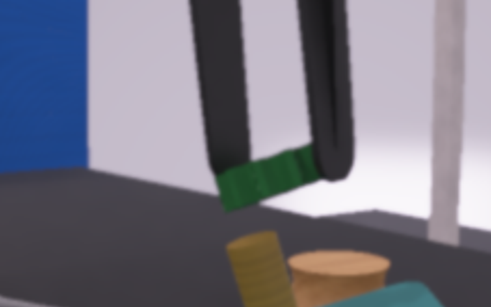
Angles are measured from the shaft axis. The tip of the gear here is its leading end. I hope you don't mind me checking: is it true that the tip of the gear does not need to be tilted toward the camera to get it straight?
Yes

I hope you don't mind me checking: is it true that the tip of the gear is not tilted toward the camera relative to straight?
No

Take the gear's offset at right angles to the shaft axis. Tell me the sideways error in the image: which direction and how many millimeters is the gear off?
Right, 12.0 mm

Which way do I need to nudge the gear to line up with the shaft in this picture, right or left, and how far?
Left, 12.0 mm

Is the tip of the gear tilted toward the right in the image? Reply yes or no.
yes

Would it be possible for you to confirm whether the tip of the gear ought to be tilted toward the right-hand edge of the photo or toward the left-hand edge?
It ought to be tilted toward the left-hand edge.

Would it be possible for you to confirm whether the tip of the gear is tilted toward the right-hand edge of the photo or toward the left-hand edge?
It is tilted toward the right-hand edge.

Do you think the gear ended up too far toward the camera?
No

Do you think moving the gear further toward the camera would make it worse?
No
